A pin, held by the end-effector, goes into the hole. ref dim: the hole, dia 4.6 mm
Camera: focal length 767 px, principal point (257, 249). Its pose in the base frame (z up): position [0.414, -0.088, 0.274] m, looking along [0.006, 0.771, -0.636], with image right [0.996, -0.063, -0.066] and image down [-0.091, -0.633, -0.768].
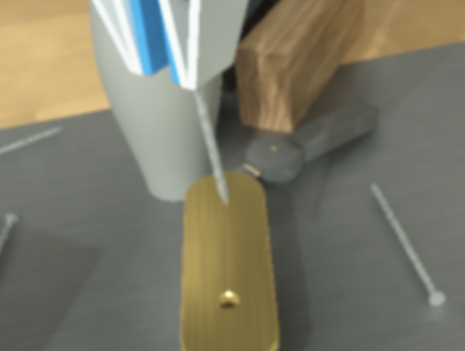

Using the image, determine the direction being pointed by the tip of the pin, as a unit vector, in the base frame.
[0.12, -0.05, -0.99]
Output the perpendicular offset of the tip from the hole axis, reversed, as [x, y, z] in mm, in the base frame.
[-2.5, 2.0, 0.0]
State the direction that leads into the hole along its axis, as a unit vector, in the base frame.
[0.00, 0.00, -1.00]
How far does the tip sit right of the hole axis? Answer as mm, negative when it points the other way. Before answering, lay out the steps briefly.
Tip at (226, 204), hole at (227, 300)
Gap along the axis ≈ 29.7 mm
Pushed straight in, it lands at (238, 305)
Its miss has a component of 10.2 px right
Scale that way ≈ 4.2 px/mm
Offset = 10.2 / 4.2 = 2.4 mm
Answer: 2.4
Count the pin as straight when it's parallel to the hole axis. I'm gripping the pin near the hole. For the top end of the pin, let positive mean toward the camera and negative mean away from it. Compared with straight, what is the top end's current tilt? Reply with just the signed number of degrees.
-3
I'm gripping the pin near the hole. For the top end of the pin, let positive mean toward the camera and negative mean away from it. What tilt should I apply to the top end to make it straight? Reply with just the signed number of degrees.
3
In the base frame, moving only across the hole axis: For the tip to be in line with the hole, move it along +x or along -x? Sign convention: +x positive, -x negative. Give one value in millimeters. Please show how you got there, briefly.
Move right ≈ -2.4 mm, along [1.00, 0.04, 0.00]
Move farther from the camera ≈ 2.1 mm, along [-0.04, 1.00, 0.00]
x: -2.4 × 1.0 + 2.1 × -0.04 = -2.5 mm
Answer: -2.5
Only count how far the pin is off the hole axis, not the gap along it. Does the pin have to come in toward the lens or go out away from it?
out
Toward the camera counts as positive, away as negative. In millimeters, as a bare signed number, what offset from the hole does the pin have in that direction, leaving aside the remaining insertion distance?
2.1
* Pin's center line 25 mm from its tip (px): (199, 98)
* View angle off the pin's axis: 58°
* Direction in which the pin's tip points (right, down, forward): [0.19, 0.78, 0.59]
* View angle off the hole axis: 47°
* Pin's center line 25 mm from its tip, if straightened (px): (214, 99)
